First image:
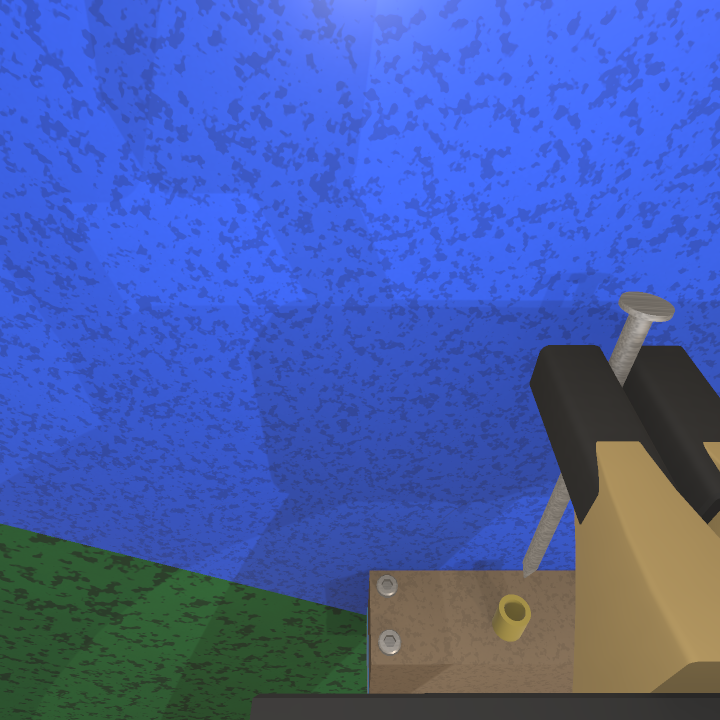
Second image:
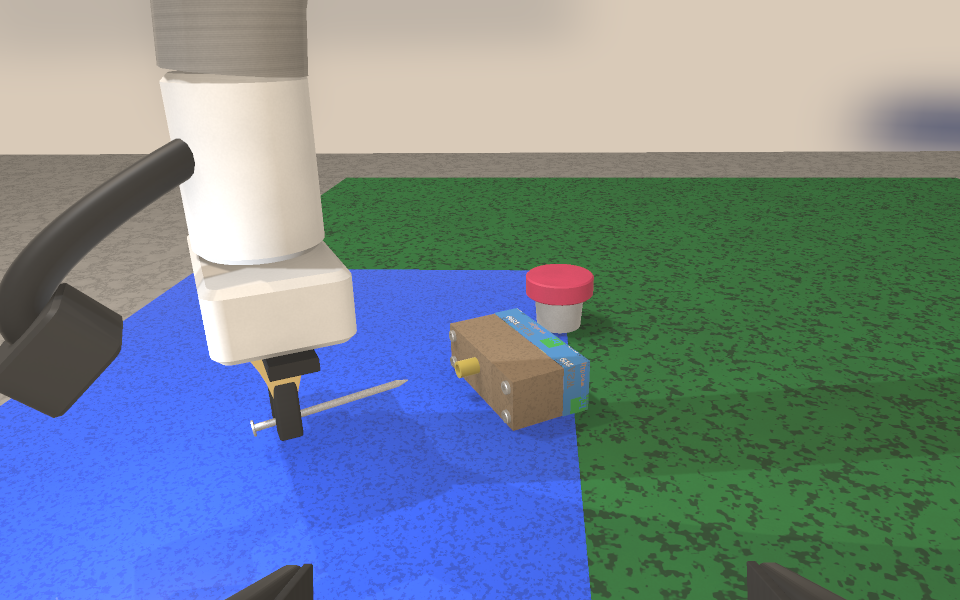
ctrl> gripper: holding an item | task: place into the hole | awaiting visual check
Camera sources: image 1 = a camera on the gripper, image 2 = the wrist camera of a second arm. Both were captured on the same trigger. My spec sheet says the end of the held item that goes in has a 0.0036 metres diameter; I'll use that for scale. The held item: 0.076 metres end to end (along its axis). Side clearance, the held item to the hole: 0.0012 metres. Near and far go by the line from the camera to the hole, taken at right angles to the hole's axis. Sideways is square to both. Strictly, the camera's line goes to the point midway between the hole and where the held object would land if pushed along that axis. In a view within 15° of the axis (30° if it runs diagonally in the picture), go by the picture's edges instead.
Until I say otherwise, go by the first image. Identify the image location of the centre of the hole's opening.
(514, 610)
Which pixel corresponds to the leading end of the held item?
(524, 577)
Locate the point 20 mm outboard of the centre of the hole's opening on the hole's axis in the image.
(531, 577)
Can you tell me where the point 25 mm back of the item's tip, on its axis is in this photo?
(554, 511)
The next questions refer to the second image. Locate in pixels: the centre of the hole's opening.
(457, 370)
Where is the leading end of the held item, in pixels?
(407, 380)
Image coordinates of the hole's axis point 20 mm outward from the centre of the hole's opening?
(422, 378)
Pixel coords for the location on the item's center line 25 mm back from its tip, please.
(359, 395)
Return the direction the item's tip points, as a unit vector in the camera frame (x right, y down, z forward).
[0.91, -0.26, 0.32]
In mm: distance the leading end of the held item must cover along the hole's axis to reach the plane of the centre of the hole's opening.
29.5 mm
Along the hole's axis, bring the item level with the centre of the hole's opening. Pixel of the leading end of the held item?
(461, 366)
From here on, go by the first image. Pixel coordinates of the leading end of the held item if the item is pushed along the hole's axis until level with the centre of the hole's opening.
(501, 626)
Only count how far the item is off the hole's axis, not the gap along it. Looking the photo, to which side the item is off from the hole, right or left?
Left
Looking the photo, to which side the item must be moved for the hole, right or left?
Right
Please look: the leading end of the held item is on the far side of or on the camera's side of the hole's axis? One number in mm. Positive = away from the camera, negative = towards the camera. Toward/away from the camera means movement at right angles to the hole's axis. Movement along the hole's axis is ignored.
-6.5
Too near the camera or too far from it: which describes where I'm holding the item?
Too near the camera.
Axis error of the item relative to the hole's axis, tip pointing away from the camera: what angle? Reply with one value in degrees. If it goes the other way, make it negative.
-6
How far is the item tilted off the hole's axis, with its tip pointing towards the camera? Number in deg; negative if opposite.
6
